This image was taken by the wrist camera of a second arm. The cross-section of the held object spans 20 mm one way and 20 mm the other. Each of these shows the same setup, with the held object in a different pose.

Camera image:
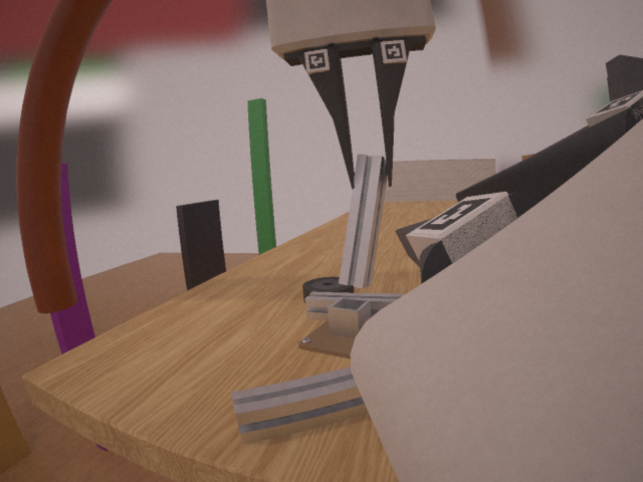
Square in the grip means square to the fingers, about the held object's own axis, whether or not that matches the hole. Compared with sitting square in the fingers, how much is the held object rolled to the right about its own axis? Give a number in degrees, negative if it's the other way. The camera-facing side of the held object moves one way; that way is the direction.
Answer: -17.0

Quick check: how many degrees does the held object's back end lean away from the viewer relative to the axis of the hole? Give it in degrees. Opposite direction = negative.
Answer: 7.4

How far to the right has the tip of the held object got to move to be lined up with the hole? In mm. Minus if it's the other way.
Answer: -5.1

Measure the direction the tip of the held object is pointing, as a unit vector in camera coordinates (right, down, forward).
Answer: [-0.14, 0.99, 0.06]

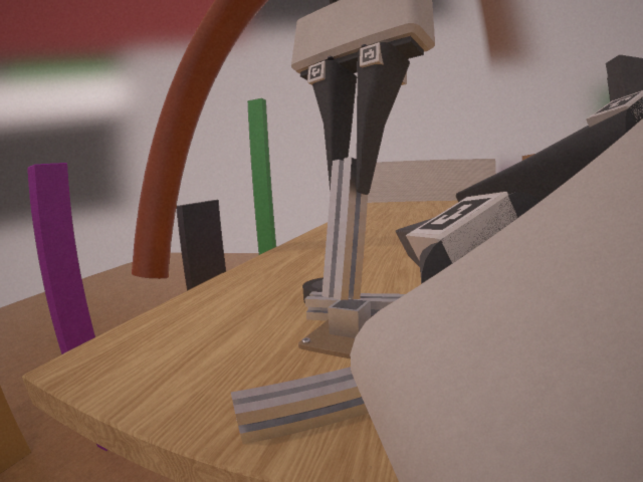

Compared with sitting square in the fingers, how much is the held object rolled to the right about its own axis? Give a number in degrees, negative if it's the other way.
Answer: -7.9

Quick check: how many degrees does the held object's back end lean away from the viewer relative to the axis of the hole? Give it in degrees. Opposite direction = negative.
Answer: 12.6

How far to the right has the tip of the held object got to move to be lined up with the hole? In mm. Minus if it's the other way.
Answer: 6.2

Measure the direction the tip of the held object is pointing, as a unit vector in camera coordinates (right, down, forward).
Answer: [-0.08, 1.00, -0.04]
